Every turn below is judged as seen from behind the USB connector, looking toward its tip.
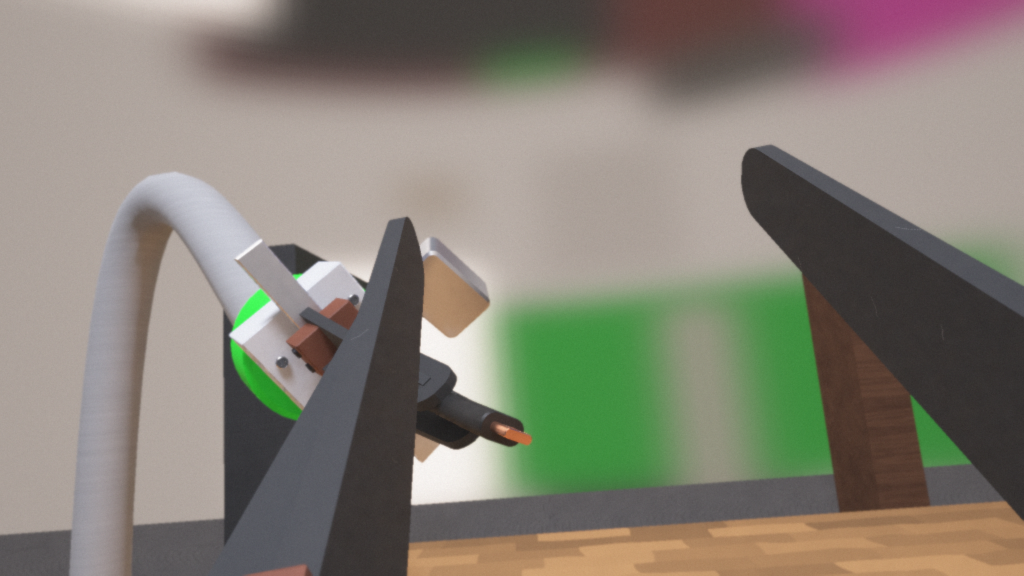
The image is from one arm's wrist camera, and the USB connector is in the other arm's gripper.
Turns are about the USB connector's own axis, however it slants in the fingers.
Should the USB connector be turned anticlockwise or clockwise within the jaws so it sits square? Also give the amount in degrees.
26.0° anticlockwise

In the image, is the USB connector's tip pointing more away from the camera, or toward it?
toward
